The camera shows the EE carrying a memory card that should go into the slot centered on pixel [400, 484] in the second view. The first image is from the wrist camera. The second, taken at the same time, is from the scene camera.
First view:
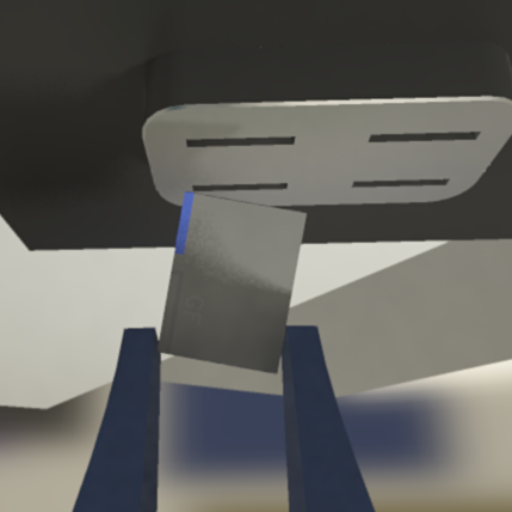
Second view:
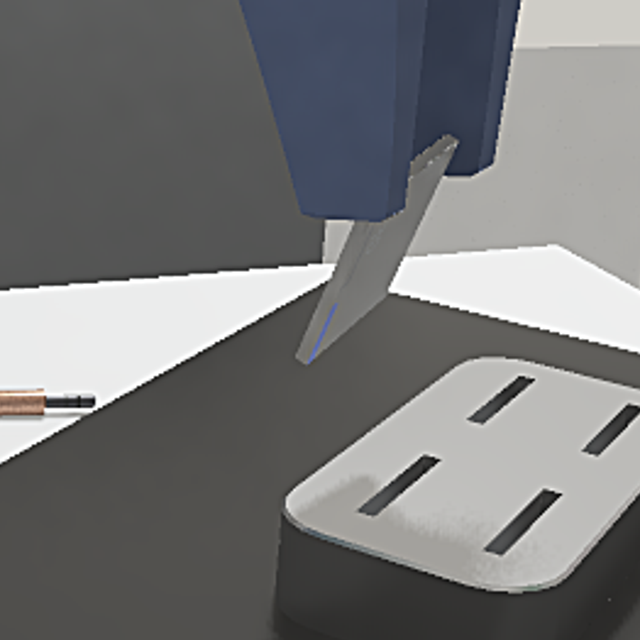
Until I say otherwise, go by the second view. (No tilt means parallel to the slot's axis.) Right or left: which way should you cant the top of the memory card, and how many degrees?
Left, 15 degrees

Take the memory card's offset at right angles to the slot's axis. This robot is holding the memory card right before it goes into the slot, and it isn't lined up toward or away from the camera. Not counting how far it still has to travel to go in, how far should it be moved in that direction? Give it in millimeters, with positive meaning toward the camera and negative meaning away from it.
+5.2 mm

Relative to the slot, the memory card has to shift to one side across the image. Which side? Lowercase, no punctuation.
right

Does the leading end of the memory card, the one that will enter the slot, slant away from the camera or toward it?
away
